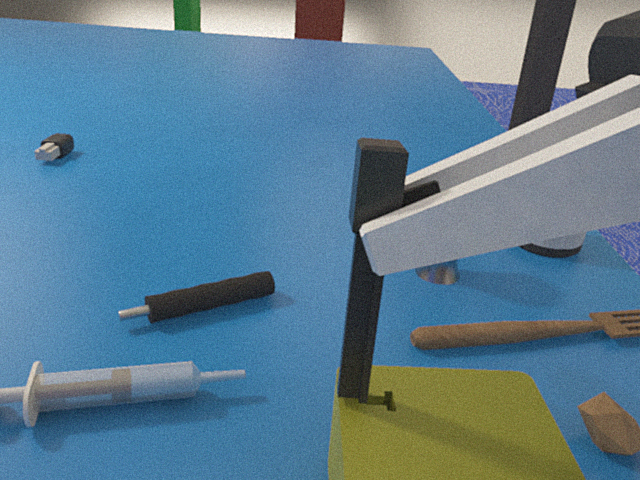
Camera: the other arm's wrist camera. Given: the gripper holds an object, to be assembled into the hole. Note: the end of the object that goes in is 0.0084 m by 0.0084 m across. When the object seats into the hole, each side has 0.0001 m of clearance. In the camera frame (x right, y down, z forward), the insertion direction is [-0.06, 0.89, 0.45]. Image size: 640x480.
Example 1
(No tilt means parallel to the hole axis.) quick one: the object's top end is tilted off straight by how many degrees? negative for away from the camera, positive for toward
-6°

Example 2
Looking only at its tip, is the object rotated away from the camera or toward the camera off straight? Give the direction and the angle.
Toward the camera, 6°

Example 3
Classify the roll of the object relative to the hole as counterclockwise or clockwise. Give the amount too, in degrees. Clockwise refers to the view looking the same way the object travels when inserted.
0 degrees
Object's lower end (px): x=351, y=394
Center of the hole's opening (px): x=379, y=400
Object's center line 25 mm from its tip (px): x=360, y=318
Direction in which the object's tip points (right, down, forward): [-0.08, 0.93, 0.35]
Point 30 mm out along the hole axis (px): x=392, y=315
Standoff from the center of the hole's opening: 1.7 mm
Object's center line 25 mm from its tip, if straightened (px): x=359, y=323
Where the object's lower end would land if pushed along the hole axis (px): x=350, y=398
